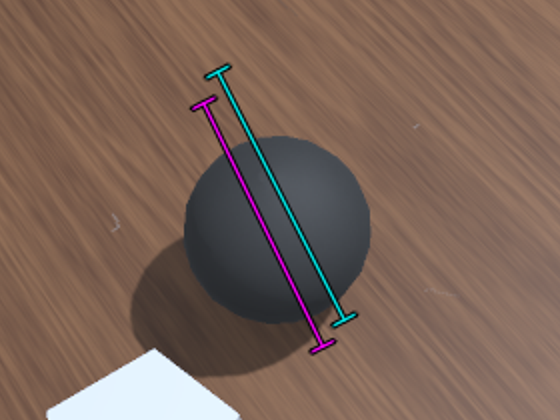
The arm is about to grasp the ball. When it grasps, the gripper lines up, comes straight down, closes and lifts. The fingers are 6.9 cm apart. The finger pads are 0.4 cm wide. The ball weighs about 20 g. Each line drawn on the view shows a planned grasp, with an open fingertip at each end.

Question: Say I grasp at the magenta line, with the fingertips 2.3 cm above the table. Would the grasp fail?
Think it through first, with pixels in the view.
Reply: Open fingertips: (203, 103) and (322, 346)
Way in: clear.
The fingers overlap it by 1.7 cm from their tips.
Width at the pads: 3.9 cm
Once gripped, the pads press on it about 10° from head-on.
Weight: about 20 g
Center of mass: (278, 229), 0.3 cm horizontally from the middle of where it's gripped
The pads can hold that.
Answer: No.
